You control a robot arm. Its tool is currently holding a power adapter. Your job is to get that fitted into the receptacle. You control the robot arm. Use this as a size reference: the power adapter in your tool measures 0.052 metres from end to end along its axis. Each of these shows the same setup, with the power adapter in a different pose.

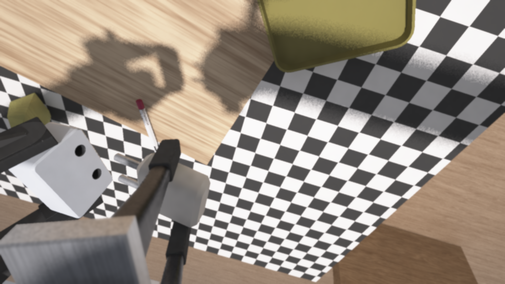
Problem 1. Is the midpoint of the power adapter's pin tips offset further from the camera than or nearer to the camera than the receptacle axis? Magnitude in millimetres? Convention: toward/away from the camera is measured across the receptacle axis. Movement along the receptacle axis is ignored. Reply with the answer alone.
further, 6 mm
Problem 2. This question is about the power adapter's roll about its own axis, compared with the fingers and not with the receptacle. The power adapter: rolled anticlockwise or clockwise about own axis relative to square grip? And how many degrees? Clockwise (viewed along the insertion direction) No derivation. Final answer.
anticlockwise, 18 degrees

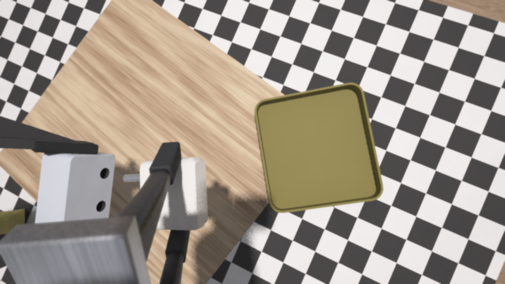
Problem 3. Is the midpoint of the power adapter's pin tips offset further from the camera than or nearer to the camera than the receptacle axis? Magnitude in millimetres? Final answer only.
further, 8 mm
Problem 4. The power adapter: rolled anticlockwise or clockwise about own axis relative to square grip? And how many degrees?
clockwise, 27 degrees
